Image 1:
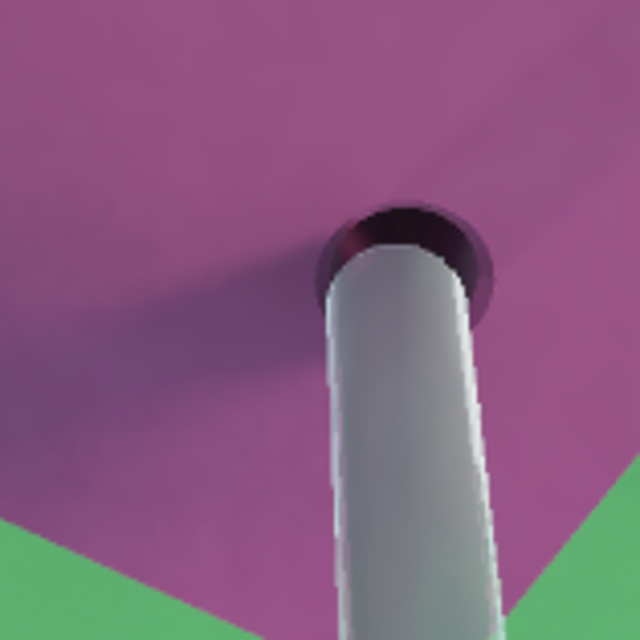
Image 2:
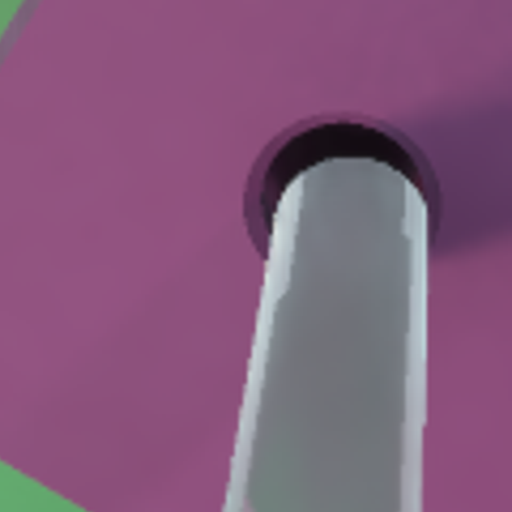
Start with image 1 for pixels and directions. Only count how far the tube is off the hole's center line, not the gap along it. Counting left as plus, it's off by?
0.6 mm
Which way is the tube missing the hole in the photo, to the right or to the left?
It's missing it to the left.
